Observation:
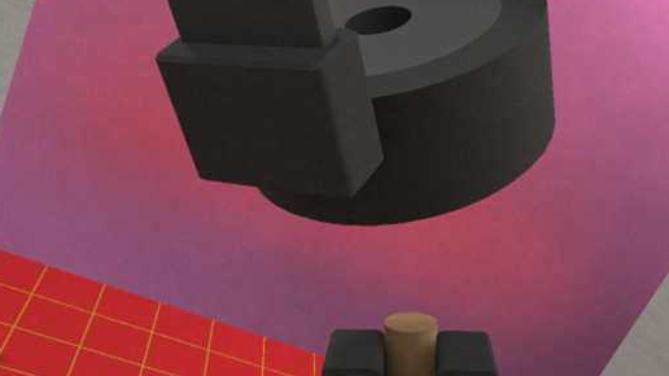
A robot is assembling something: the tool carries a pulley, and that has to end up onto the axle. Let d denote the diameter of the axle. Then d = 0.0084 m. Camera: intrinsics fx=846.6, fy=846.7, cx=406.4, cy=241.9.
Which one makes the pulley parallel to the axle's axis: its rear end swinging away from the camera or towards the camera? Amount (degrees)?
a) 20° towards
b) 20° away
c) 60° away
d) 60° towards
b
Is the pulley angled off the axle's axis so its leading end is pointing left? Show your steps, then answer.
Leading end at [401, 137]
10 mm back along its center line: [388, 74]
If it were straight, that would be at [402, 67]
The difference has a component of 12.6 px left
At about 7.22 px/mm, that's 12.6 / 7.22 = 1.7 mm
Its rear end leans asin(1.7 / 10) = 10° that way, so its leading end points right
So: no
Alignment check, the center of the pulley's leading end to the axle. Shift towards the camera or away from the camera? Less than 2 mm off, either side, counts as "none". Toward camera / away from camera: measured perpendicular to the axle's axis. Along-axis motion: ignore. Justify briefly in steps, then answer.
Leading end at [401, 137], axle at [410, 321]
Gap along the axis ≈ 30.5 mm
Pushed straight on, it lands at [399, 333]
Its miss has a component of 12.0 px towards the camera
Scale that way ≈ 2.48 px/mm
Offset = 12.0 / 2.48 = 4.8 mm
So: away
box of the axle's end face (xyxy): [384, 312, 436, 332]
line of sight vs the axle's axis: 68°
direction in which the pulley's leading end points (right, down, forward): [0.16, 0.79, 0.59]
